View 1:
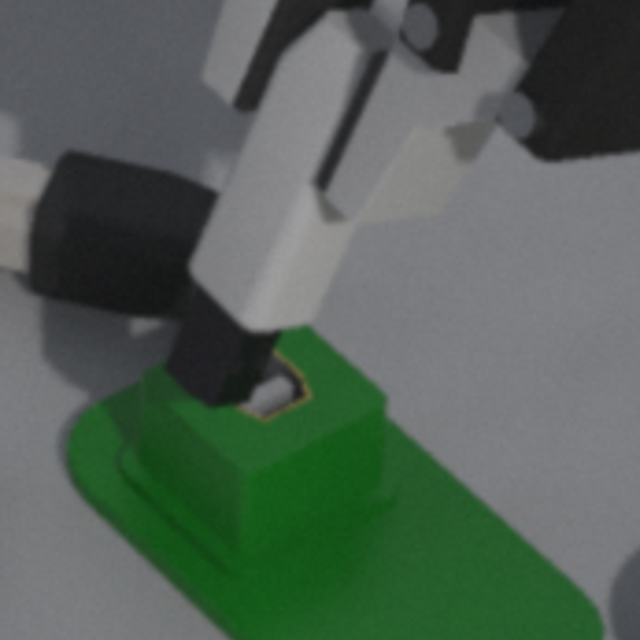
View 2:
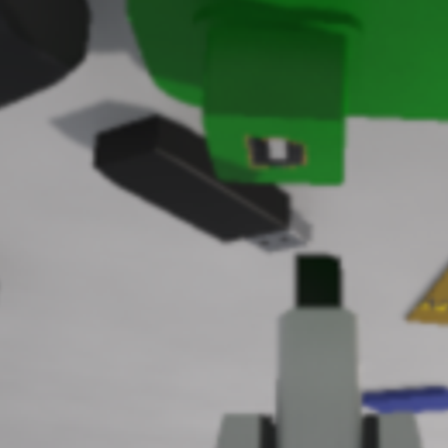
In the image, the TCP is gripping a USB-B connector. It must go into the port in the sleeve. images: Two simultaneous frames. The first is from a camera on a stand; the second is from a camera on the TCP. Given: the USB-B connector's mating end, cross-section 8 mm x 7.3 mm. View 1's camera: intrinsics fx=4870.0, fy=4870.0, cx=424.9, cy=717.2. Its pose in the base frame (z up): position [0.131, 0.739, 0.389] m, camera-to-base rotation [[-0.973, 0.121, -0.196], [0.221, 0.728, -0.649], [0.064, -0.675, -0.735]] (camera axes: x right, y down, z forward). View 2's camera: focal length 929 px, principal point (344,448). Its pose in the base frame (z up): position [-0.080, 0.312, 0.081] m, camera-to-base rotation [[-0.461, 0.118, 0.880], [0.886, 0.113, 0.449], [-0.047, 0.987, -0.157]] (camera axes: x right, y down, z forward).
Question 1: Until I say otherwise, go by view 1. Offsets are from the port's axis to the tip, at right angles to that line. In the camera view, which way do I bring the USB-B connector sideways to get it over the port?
To the right
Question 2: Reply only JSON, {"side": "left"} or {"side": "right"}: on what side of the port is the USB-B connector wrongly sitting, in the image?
{"side": "left"}
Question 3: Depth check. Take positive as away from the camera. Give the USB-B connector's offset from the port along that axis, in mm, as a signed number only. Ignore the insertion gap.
-14
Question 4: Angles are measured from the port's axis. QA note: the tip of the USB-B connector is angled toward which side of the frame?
Left
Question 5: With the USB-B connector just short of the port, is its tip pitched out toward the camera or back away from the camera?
Out toward the camera
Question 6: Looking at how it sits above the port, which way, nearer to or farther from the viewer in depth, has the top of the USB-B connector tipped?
Away from the viewer
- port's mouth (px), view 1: (264,387)
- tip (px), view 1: (209,386)
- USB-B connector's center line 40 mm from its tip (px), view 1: (348,77)
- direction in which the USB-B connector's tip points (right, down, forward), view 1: [-0.38, 0.75, 0.54]
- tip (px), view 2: (318,268)
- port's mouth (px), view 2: (276,153)
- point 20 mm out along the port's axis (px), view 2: (268,284)
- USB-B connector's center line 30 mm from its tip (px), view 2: (319,430)
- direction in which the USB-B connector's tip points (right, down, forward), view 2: [-0.02, -0.86, 0.51]
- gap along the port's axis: 13 mm
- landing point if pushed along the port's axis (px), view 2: (322,194)
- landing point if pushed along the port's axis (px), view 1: (205,470)
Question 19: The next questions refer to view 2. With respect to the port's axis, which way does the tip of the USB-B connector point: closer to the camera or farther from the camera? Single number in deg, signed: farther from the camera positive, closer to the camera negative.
22
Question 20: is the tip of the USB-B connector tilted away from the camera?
yes
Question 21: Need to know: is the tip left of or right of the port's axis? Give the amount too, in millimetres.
right, 7 mm
